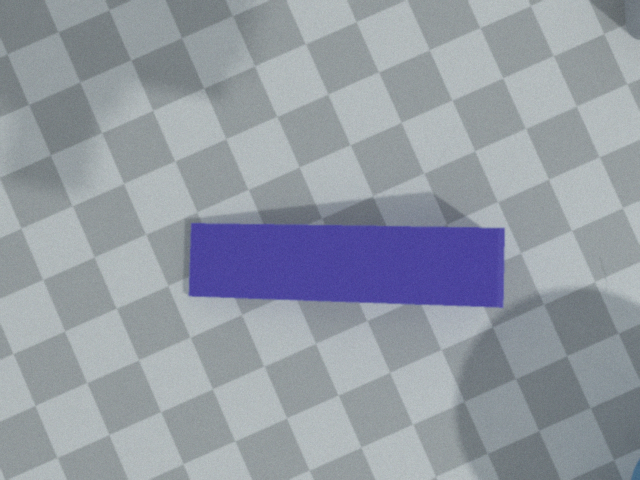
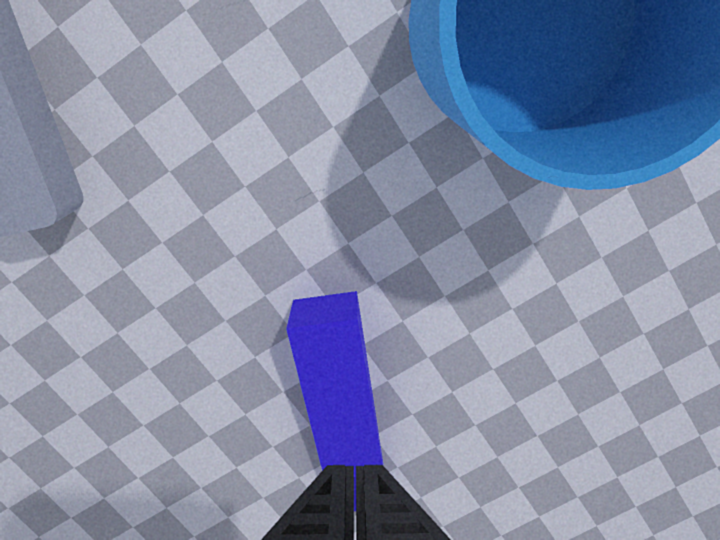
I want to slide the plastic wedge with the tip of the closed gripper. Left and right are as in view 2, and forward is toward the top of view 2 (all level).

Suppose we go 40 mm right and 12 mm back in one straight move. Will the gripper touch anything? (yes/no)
no
